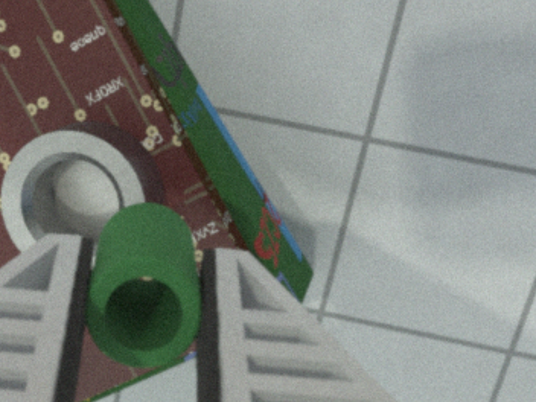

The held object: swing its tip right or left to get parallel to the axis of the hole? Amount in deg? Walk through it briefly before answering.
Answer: Tip at (146, 249)
20 mm back along its center line: (144, 294)
If it were straight, that would be at (102, 291)
The difference has a component of 40.1 px right
At about 7.54 px/mm, that's 40.1 / 7.54 = 5.3 mm
Its back end leans asin(5.3 / 20) = 15° that way, so its tip points left
=> 15 degrees right

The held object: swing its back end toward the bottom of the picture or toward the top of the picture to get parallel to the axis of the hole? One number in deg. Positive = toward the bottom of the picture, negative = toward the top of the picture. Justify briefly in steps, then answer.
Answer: Tip at (146, 249)
20 mm back along its center line: (144, 294)
If it were straight, that would be at (102, 291)
The difference has a component of 1.5 px toward the bottom of the picture
At about 7.48 px/mm, that's 1.5 / 7.48 = 0.2 mm
Its back end leans asin(0.2 / 20) = 1° that way, so its tip points toward the top of the picture
=> -1

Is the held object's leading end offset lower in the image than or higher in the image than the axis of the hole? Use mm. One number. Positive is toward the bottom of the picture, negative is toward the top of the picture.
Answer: 2.3

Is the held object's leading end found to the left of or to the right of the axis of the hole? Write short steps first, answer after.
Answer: Tip at (146, 249), hole at (71, 206)
Gap along the axis ≈ 13.2 mm
Pushed straight in, it lands at (168, 227)
Its miss has a component of 97.2 px right
Scale that way ≈ 5.93 px/mm
Offset = 97.2 / 5.93 = 16.4 mm
=> Right

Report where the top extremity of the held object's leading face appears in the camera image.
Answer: (145, 202)

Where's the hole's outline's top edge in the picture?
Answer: (70, 161)

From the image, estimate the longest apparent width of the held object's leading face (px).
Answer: 96

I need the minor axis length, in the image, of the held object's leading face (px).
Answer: 91

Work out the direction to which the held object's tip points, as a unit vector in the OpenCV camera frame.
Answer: [-0.01, -0.25, 0.97]

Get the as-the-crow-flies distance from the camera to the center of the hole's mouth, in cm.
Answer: 15.9 cm

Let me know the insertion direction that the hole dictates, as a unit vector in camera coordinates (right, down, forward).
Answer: [0.26, -0.23, 0.94]

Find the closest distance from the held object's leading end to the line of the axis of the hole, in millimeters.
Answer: 16.6
